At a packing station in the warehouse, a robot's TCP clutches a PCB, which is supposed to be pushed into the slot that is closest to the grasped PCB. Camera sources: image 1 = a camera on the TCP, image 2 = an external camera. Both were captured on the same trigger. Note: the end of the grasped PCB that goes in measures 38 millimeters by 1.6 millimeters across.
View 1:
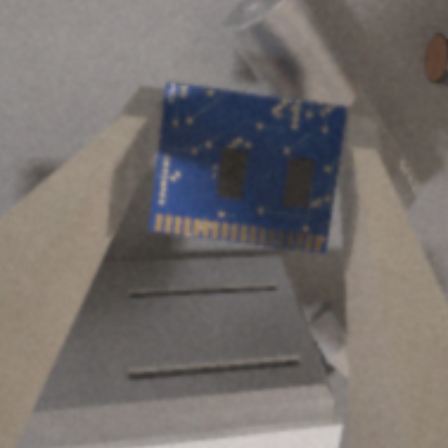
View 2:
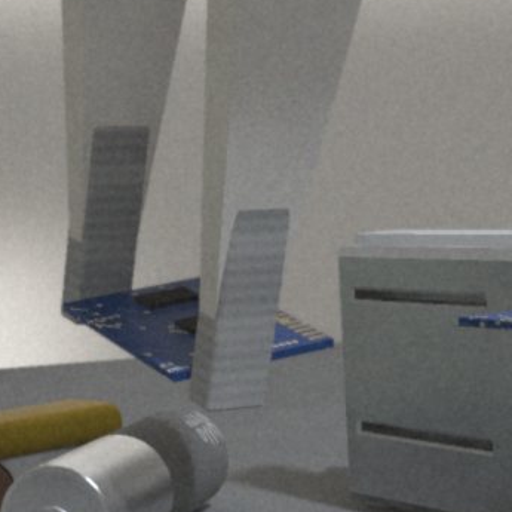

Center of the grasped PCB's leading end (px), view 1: (237, 241)
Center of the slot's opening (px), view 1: (217, 367)
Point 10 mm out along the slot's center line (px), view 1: (222, 328)
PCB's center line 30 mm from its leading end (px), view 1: (256, 104)
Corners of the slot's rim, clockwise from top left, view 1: (129, 371), (298, 357), (300, 363), (129, 378)
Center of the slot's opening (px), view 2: (414, 298)
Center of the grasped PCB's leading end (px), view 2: (271, 308)
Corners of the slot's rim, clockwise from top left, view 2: (352, 289), (483, 296), (484, 307), (352, 299)
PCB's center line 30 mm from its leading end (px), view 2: (126, 338)
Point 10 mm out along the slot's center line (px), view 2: (372, 302)
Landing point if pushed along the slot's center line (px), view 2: (412, 293)
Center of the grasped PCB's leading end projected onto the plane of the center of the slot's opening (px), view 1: (220, 369)

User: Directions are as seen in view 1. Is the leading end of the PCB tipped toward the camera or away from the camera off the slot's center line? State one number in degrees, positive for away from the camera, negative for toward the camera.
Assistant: -5.0

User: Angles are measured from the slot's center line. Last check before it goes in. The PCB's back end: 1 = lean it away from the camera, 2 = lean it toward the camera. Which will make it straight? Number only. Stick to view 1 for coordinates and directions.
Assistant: 2

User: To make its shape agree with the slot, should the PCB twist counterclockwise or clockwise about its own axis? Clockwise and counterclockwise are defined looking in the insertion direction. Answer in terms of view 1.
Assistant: Counterclockwise

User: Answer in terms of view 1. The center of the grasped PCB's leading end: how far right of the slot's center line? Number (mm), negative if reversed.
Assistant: 1
